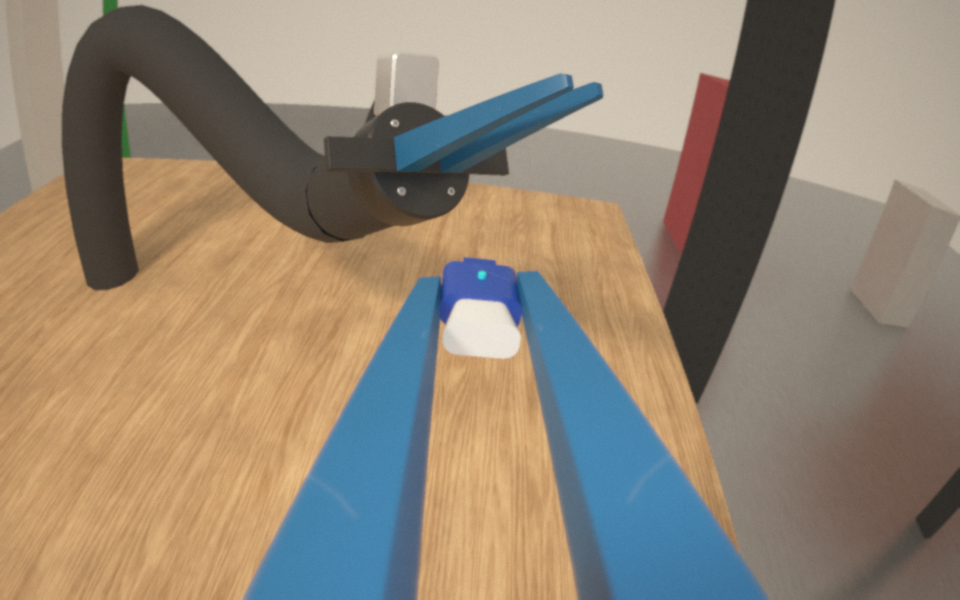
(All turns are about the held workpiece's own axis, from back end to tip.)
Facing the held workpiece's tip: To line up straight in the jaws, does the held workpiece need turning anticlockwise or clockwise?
clockwise
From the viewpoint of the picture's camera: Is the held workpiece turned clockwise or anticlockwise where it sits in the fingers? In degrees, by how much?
9.1° clockwise
